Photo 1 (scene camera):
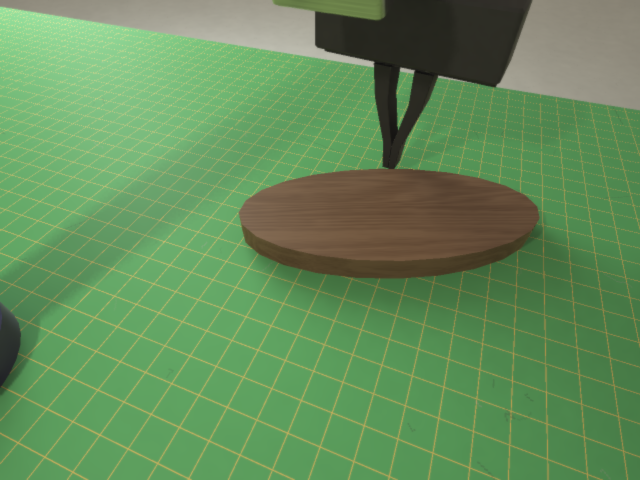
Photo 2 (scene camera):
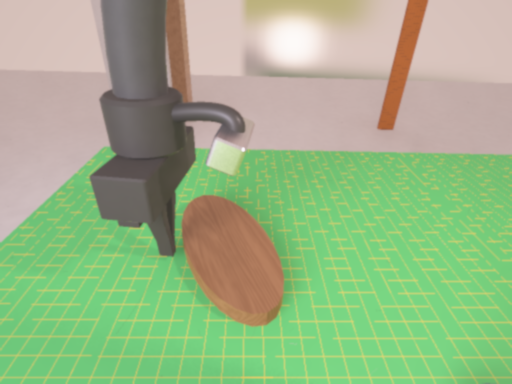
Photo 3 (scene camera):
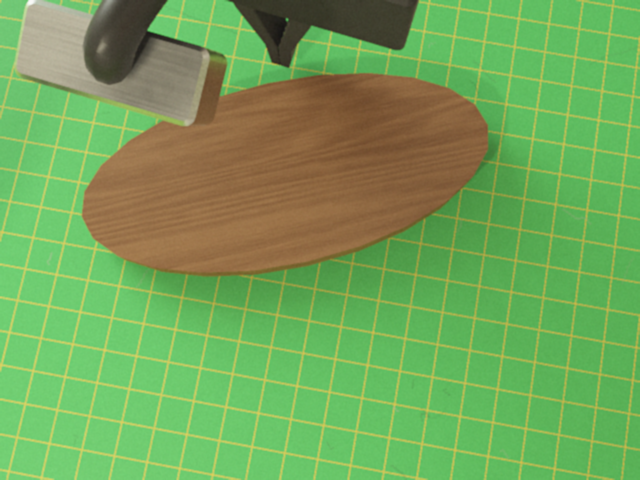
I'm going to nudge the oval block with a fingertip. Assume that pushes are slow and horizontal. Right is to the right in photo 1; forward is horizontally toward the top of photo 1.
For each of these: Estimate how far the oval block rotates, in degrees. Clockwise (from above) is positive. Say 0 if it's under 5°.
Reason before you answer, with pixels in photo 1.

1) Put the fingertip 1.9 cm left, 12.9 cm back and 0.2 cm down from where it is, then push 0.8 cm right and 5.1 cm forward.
Center of mass: (387, 218)
Path: (386, 302) to (388, 235)
Looking along the push, its line passes 0.1 cm right of the center of mass.
That leaves almost no lever to turn it.
Answer: 0
